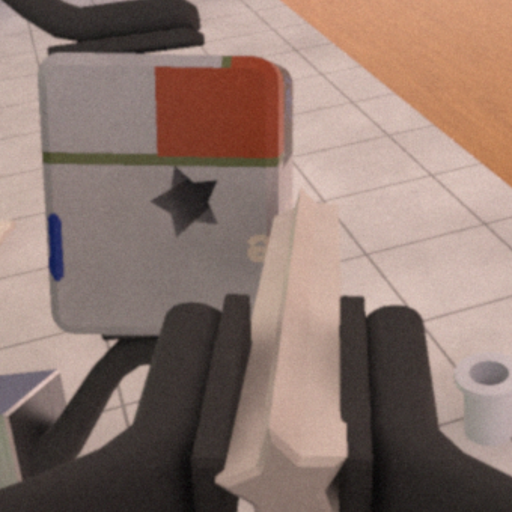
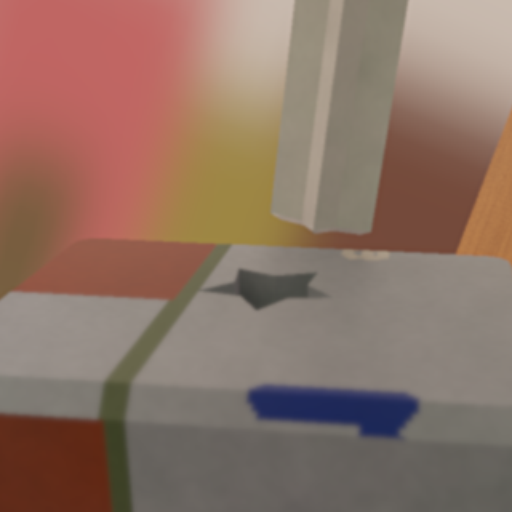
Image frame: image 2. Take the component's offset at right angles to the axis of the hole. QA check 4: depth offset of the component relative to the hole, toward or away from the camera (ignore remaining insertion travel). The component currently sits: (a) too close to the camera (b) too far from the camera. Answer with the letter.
b
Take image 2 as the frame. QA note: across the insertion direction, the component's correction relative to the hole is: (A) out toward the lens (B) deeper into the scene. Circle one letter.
A
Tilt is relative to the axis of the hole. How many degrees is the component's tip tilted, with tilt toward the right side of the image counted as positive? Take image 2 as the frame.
-7°
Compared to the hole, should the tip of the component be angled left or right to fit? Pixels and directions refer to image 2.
Right.
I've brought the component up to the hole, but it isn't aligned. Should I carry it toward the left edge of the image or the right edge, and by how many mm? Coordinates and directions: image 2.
The left edge, 5 mm
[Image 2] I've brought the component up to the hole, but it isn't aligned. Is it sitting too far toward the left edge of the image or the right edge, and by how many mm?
The right edge, 5 mm
